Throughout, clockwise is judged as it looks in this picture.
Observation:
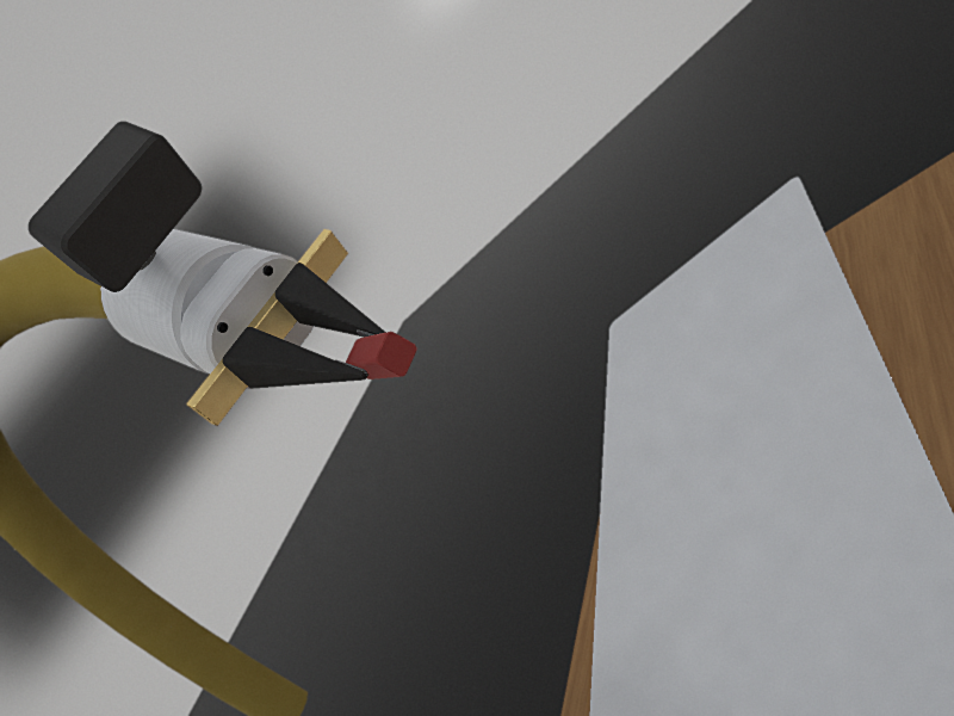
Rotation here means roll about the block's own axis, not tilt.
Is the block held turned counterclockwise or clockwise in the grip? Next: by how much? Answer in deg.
counterclockwise, 10.2 degrees
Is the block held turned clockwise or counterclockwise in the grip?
counterclockwise
